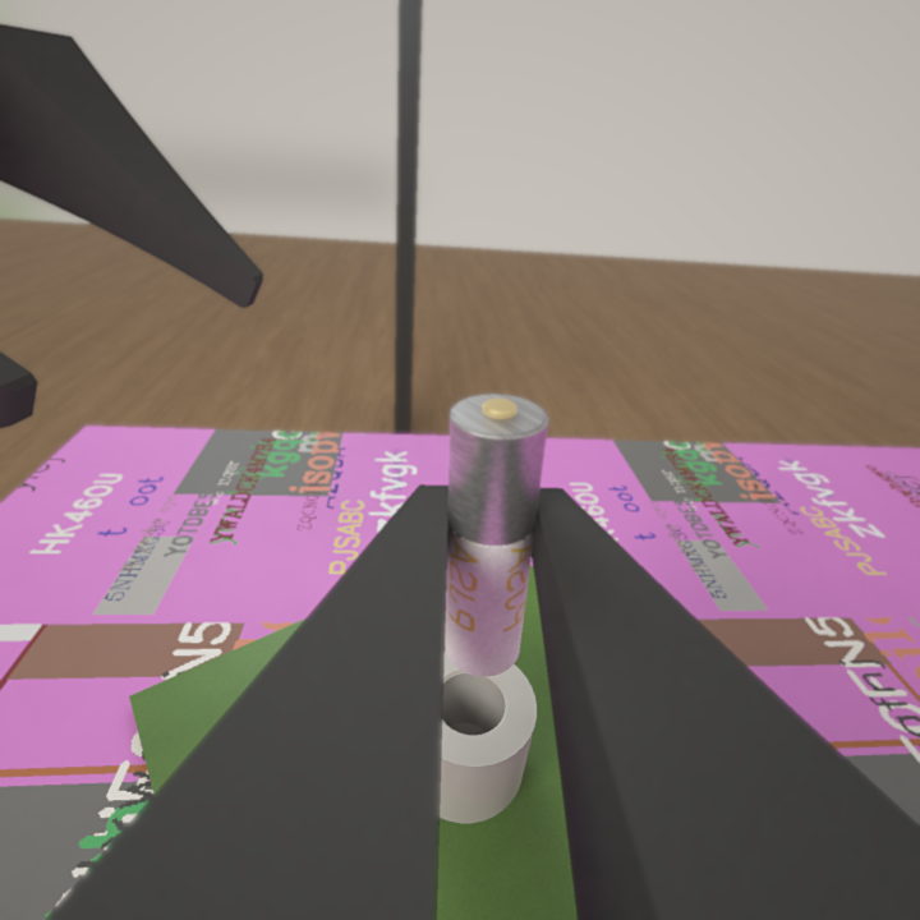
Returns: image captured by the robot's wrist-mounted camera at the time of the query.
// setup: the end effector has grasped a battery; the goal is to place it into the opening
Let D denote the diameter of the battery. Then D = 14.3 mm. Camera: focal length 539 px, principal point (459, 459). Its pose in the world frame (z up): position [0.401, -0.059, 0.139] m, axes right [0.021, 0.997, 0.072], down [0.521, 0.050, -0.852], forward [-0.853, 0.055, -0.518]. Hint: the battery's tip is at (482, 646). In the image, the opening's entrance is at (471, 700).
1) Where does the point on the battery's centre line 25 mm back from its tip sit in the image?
(489, 546)
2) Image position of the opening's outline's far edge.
(475, 671)
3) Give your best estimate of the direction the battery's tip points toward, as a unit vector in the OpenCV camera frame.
[-0.03, 0.85, 0.52]
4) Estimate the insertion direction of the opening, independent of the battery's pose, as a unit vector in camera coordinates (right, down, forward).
[-0.07, 0.85, 0.52]
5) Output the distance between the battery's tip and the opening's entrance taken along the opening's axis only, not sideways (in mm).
27.9 mm
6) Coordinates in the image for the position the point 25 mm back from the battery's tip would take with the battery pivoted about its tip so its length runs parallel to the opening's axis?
(495, 546)
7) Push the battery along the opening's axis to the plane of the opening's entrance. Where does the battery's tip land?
(470, 731)
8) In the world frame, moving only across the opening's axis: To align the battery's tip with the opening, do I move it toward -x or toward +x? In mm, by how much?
-x, 7.6 mm
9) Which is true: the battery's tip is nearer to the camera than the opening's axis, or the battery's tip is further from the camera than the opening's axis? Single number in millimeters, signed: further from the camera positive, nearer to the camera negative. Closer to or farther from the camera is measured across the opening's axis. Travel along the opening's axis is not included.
-7.6
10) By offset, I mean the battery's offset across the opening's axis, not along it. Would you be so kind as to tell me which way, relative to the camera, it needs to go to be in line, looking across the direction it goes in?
Away from the camera
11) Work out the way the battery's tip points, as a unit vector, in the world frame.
[0.00, 0.04, -1.00]
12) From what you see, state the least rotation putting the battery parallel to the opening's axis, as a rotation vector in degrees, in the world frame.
[-2, 0, 0]
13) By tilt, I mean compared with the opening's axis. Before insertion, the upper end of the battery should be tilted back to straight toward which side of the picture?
Right
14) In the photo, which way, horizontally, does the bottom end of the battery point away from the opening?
Right
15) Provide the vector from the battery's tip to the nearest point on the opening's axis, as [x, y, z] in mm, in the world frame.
[-7.6, 0.5, 0.0]
